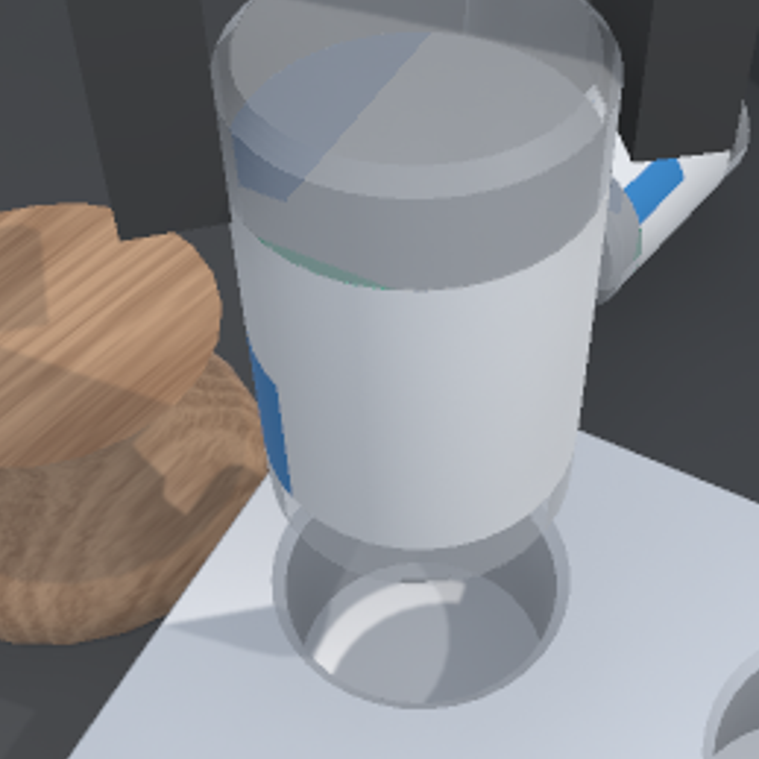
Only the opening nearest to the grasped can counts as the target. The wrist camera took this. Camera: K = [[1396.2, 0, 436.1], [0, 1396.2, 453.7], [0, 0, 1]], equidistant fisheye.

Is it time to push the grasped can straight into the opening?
Yes. It's lined up and straight, so slide it straight in.
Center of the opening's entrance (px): (420, 574)
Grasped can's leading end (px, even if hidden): (420, 463)
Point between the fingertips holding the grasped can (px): (419, 148)
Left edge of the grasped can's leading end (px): (286, 464)
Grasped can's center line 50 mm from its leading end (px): (417, 173)
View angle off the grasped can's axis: 35°
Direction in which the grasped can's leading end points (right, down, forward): [0.00, 0.59, 0.81]
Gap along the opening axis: 27.5 mm
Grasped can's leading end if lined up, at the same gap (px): (419, 463)
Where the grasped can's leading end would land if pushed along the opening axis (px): (422, 573)
